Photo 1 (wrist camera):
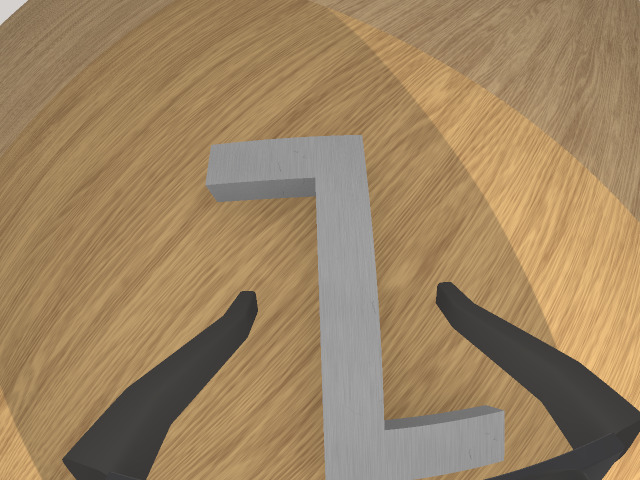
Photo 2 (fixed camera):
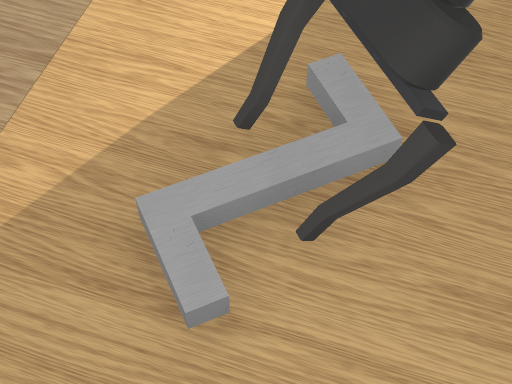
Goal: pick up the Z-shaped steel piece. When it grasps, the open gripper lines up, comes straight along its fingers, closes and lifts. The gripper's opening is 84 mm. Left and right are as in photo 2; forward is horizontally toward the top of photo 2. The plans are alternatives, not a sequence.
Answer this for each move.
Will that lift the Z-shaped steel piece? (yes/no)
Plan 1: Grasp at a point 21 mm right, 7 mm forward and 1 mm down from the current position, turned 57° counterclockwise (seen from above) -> no
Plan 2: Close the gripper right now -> yes
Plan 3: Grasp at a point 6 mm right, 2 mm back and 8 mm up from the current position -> yes
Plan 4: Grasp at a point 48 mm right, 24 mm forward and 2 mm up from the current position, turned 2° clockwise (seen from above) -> no
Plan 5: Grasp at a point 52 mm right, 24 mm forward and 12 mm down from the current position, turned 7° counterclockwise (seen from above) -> no
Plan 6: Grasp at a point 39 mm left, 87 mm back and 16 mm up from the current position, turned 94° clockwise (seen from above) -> no
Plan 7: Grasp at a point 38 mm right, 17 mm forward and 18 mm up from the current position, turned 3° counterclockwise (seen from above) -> no
